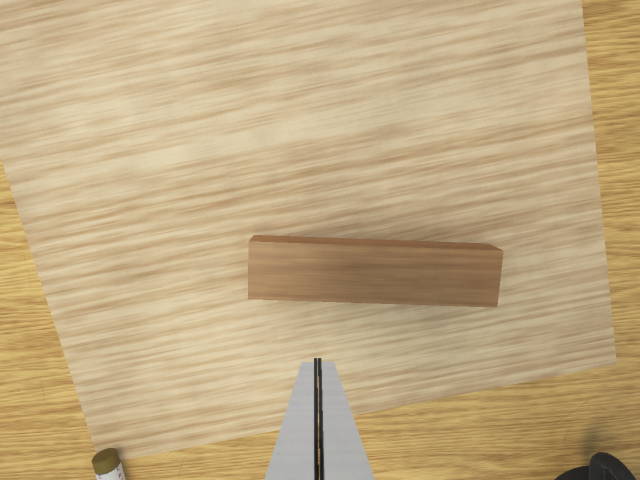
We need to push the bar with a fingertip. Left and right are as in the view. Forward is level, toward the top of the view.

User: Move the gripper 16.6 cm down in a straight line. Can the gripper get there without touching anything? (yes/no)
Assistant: no
